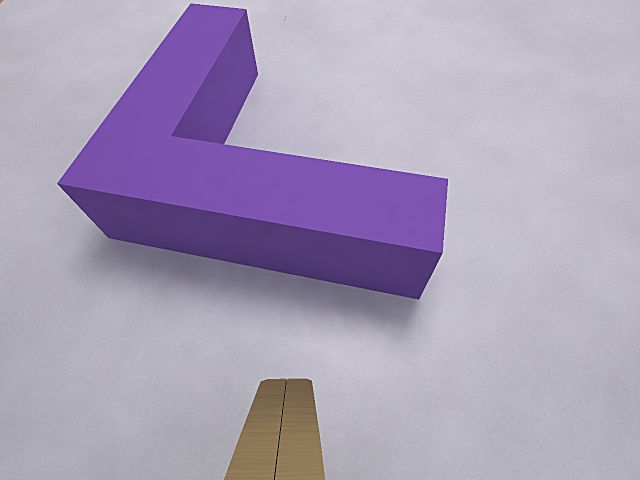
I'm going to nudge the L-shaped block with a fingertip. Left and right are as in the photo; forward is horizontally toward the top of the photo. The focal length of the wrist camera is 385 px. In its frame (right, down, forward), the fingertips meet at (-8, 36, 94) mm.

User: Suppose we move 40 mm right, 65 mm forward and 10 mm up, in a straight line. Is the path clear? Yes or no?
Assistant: No

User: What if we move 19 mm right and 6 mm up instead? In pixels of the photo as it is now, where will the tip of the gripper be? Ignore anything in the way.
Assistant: (367, 384)

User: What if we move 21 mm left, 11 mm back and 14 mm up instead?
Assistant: (173, 436)

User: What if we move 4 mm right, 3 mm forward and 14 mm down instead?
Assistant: (307, 388)
